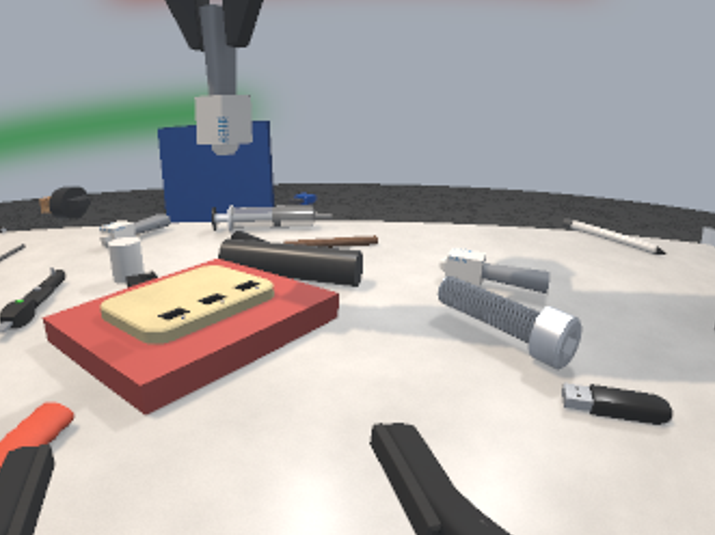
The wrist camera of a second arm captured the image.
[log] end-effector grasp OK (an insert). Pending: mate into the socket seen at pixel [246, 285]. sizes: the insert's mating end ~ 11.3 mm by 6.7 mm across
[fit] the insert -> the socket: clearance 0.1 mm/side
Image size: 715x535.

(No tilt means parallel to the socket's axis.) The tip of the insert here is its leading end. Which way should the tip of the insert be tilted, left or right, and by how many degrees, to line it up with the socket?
Right, 2 degrees
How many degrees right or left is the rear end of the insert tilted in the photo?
2° right.
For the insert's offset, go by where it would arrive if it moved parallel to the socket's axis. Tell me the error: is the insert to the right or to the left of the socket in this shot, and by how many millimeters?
To the left, 6 millimeters
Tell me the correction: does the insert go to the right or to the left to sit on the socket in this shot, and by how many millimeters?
To the right, 6 millimeters
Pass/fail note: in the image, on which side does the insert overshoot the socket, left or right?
Left
